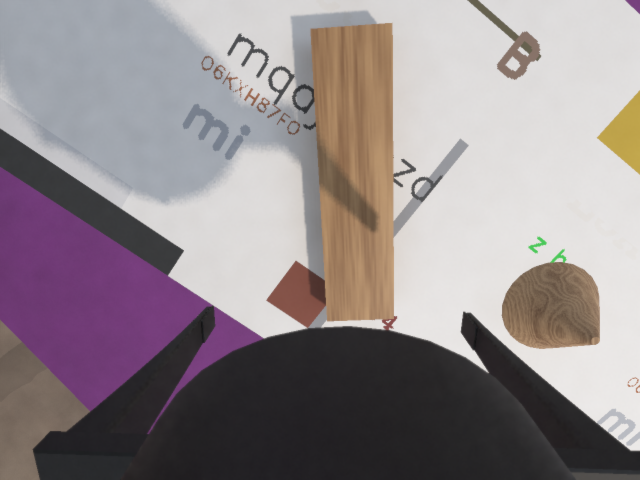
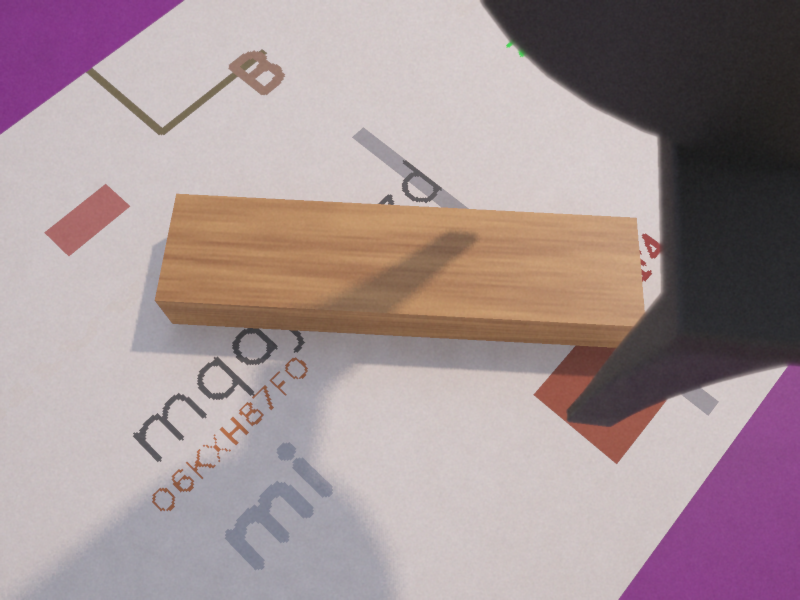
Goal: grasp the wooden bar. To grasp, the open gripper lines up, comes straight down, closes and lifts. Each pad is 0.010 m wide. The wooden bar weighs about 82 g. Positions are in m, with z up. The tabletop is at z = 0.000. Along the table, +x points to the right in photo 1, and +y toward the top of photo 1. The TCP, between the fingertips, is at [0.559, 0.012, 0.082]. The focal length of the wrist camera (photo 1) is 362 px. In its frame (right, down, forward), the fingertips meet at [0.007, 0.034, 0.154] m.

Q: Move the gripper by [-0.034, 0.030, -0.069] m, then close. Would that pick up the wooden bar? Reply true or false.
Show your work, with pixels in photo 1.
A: Open fingertips: [190, 216] and [367, 218]
Their height above the table: 0.012 m
Way in: a finger hits the wooden bar at [368, 230].
Answer: false
